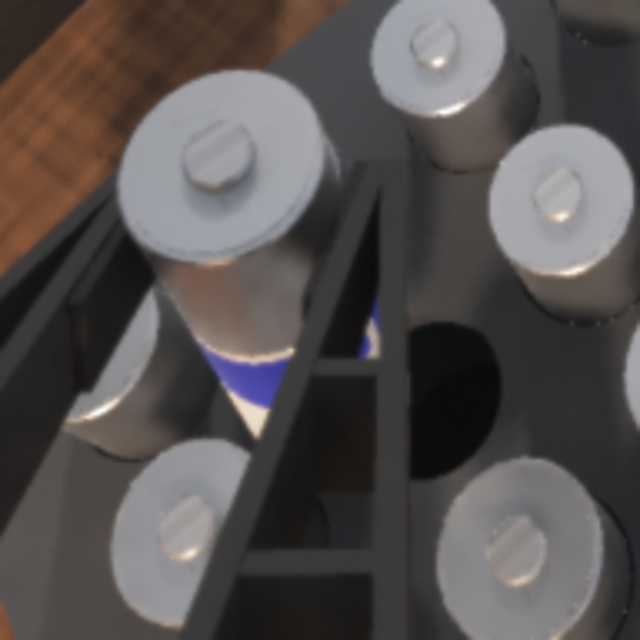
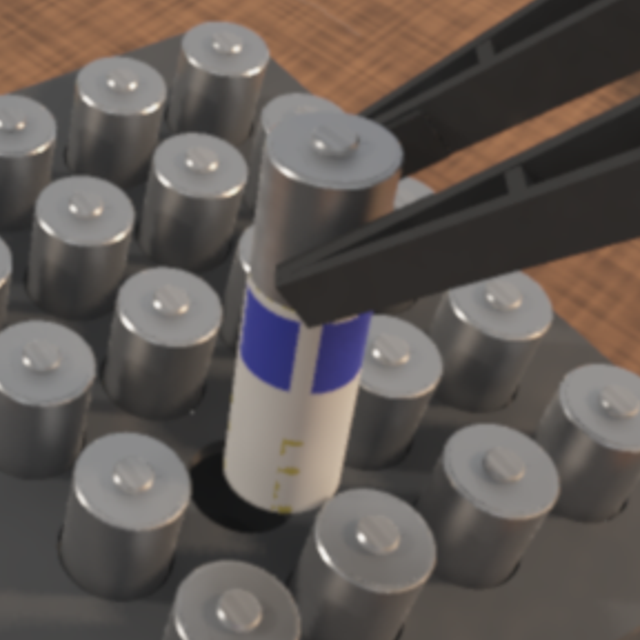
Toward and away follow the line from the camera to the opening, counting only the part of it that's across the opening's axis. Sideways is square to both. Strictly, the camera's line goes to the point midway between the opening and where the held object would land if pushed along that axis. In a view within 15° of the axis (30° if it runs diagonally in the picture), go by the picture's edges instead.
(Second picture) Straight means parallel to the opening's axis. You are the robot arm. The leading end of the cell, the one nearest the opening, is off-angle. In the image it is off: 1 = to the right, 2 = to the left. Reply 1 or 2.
1

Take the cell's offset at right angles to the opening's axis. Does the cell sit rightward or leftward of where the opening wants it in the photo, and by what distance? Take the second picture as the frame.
Rightward, 4.1 mm

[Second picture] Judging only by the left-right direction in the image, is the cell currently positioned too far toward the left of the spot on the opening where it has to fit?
No

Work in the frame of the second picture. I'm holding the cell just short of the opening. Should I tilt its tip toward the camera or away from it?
Away from the camera.

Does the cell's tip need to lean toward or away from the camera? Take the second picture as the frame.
It needs to lean away from the camera.

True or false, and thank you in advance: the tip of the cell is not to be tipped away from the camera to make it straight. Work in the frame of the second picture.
False

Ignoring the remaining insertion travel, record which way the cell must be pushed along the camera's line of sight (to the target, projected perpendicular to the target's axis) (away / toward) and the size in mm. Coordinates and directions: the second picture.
Away, 4.7 mm
